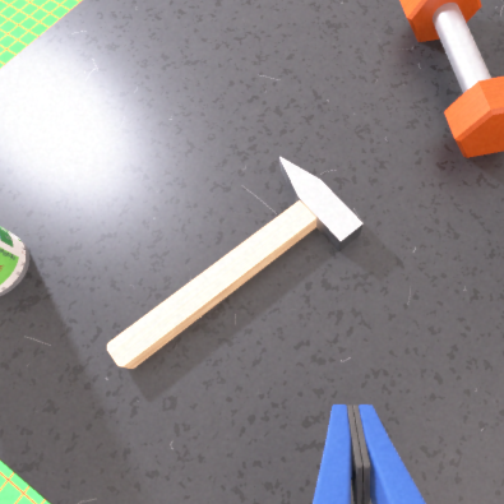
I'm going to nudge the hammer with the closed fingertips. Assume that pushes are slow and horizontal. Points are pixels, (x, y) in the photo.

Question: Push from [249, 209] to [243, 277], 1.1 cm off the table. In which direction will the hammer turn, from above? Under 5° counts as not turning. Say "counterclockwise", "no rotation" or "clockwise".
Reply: counterclockwise
